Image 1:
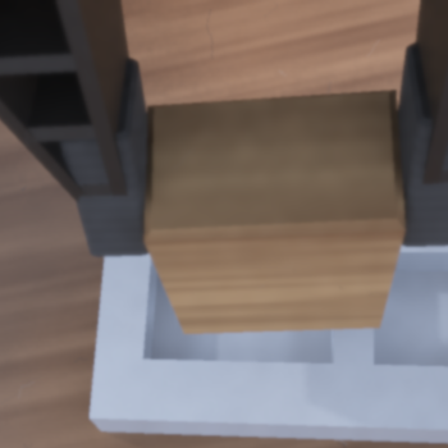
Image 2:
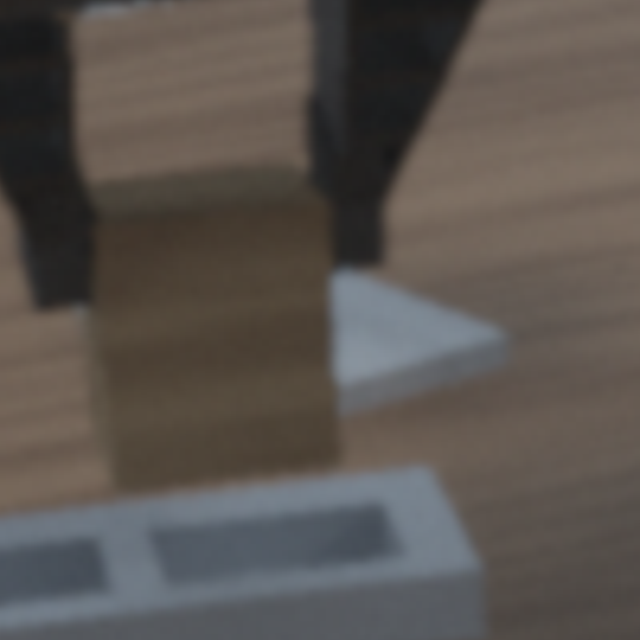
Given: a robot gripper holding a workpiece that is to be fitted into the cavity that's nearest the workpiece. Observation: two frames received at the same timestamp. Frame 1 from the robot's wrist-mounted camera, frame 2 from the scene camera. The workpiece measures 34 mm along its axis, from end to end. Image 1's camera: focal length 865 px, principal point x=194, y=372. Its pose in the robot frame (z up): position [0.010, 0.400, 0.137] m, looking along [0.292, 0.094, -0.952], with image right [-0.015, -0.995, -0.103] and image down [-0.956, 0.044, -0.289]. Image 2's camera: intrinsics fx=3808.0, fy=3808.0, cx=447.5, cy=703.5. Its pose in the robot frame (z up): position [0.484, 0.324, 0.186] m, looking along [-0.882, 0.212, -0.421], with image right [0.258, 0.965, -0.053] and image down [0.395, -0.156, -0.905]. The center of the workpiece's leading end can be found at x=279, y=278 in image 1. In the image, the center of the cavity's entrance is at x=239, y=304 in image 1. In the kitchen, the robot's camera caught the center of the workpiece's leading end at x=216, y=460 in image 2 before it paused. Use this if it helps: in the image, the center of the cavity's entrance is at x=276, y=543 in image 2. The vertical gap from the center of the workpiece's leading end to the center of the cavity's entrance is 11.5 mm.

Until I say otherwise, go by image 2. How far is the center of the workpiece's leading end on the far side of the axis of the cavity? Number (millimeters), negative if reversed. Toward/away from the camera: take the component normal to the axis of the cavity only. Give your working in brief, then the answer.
Image 2: bottom at x=216, y=460, cavity at x=276, y=543
Image 1: bottom at x=279, y=278, cavity at x=239, y=304
Let g be the gap along the axis, d the offset away from image 2's camera, and s the offset to the right in image 2
s ≈ -6.4 mm
In image 2 it looks 10.4 mm out along the axis: 0.92 g + 0.38 d = 10.4
In image 1 it looks 2.9 mm out along the axis: 0.37 g - 0.89 d + 0.26 s = 2.9
Solving: g = 11.5 mm, d = -0.4 mm
=> -0.4

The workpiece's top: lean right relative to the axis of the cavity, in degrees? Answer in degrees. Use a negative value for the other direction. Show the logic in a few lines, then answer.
Bottom at x=216, y=460
30 mm back along its center line: x=200, y=220
If it were straight, that would be at x=196, y=222
The difference has a component of 4.3 px right
At about 8.53 px/mm, that's 4.3 / 8.53 = 0.5 mm
Its top leans asin(0.5 / 30) = 1° that way, so its bottom points left
=> +1

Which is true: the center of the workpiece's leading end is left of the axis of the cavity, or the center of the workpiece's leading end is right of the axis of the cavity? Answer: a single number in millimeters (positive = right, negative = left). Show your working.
Bottom at x=216, y=460, cavity at x=276, y=543
Gap along the axis ≈ 11.5 mm
Pushed straight in, it lands at x=224, y=548
Its miss has a component of 52.9 px left
Scale that way ≈ 8.21 px/mm
Offset = 52.9 / 8.21 = 6.4 mm
=> -6.4

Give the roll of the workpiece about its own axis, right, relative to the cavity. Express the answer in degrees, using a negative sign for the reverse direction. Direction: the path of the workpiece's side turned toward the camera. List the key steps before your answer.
Across its bottom, its midline runs from x=111, y=473 to x=320, y=448
Matched to the cavity, that would run from x=111, y=471 to x=321, y=450
So it's rolled about 3° right
=> +3

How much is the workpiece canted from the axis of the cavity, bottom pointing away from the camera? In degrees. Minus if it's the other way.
-1

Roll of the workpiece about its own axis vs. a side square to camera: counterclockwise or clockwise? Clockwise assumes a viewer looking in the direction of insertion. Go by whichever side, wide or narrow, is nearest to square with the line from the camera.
Counterclockwise
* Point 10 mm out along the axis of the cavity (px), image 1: x=235, y=280
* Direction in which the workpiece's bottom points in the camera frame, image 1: [0.12, 0.27, 0.96]
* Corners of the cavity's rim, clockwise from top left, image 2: x=147, y=529, x=382, y=501, x=409, y=556, x=166, y=586
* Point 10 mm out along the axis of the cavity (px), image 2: x=270, y=466
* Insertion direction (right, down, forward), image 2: [0.05, 0.91, 0.42]
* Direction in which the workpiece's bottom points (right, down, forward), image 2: [0.04, 0.92, 0.40]
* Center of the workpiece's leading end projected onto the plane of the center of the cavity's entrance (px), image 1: x=280, y=307

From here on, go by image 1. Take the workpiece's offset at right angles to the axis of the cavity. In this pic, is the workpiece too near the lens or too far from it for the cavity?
Too near

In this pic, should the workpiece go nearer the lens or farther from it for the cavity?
Farther
